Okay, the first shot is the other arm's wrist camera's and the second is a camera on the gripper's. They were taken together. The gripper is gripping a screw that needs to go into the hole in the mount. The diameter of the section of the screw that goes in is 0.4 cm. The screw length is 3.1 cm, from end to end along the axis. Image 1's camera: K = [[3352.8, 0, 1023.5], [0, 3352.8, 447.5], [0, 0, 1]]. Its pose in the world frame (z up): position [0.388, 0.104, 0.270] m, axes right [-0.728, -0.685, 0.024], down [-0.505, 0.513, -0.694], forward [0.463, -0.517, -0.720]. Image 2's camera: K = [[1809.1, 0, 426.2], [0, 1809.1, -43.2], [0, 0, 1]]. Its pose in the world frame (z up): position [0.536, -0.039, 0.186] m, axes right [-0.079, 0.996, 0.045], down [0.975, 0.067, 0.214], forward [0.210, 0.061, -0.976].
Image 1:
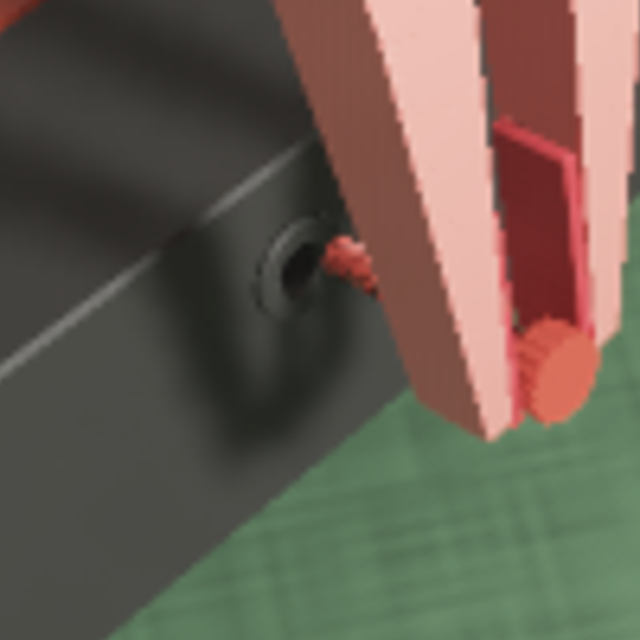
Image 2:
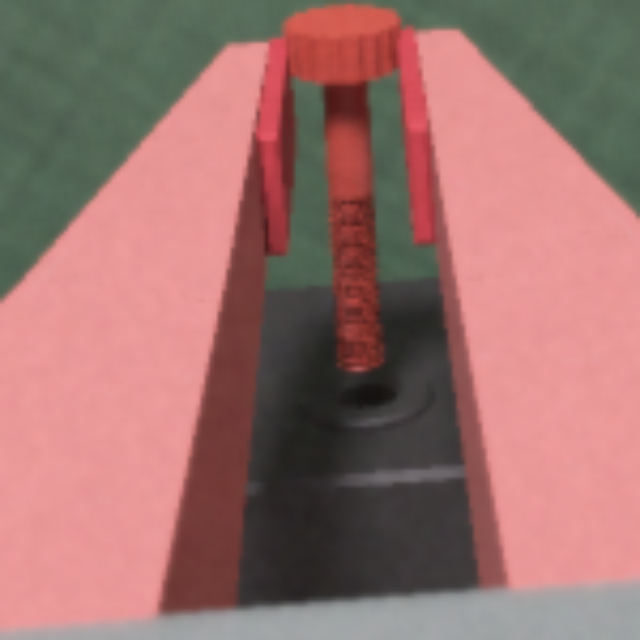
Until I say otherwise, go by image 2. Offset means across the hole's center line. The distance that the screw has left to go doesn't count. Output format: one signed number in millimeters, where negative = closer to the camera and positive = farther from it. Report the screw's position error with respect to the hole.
-4.8
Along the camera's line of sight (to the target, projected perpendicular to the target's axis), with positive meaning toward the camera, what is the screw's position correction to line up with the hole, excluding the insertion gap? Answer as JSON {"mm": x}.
{"mm": -4.8}
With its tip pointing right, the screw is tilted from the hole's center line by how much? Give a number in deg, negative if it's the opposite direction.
-1
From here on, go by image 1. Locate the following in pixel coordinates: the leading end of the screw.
(337, 254)
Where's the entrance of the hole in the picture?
(303, 270)
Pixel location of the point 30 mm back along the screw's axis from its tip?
(560, 376)
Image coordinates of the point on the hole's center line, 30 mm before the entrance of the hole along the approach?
(527, 394)
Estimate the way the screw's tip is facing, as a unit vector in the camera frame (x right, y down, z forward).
[-0.80, -0.42, 0.42]
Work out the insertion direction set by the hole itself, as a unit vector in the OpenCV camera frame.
[-0.82, -0.43, 0.39]
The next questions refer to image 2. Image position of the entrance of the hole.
(366, 391)
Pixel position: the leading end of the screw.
(360, 361)
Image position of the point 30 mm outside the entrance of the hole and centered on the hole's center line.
(342, 70)
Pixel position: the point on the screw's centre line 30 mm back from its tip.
(342, 29)
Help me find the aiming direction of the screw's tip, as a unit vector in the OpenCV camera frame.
[0.04, 0.97, 0.25]
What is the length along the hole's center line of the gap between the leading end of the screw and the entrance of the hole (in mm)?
5.2 mm
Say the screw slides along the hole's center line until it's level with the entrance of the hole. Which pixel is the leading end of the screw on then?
(364, 416)
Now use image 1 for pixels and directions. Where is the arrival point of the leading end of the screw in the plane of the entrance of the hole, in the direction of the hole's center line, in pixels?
(298, 233)
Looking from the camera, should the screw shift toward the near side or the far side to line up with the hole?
Far side
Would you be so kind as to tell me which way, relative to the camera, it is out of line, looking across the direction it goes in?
Toward the camera
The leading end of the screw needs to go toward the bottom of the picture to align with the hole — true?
Yes
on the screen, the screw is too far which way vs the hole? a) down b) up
b
